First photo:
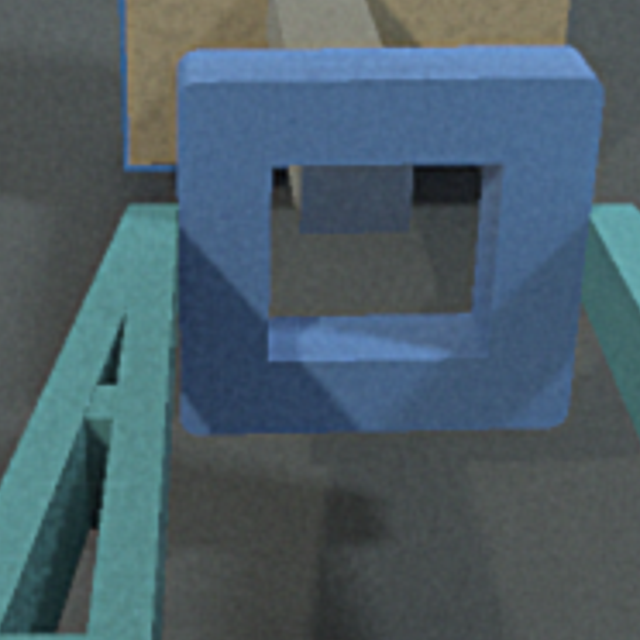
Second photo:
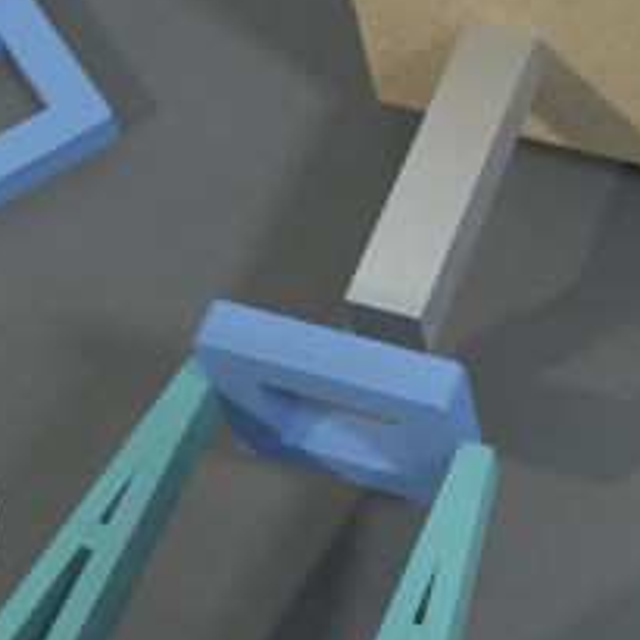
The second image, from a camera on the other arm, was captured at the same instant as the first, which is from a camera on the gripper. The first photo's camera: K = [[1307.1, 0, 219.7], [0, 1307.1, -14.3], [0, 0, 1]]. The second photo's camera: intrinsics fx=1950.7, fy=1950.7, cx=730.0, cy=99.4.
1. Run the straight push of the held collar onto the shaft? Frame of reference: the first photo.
Yes. It's lined up and straight, so push it straight on.
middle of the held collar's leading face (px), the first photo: (372, 224)
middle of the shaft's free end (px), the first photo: (356, 184)
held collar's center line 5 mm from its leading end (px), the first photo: (380, 255)
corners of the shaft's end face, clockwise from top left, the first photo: (302, 135), (415, 133), (409, 232), (299, 234)
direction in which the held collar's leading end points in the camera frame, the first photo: [-0.03, -0.35, 0.94]
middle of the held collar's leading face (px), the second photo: (356, 388)
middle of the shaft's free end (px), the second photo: (387, 327)
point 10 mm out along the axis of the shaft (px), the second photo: (360, 391)
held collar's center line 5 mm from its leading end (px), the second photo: (342, 421)
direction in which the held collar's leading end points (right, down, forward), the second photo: [0.27, -0.80, 0.54]
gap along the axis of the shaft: 10.5 mm
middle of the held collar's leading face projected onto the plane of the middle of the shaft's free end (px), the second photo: (385, 321)
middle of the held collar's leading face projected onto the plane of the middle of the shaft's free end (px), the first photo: (357, 168)
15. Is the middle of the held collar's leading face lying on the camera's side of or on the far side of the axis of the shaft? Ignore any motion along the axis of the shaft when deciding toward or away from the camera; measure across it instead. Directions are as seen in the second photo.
camera's side
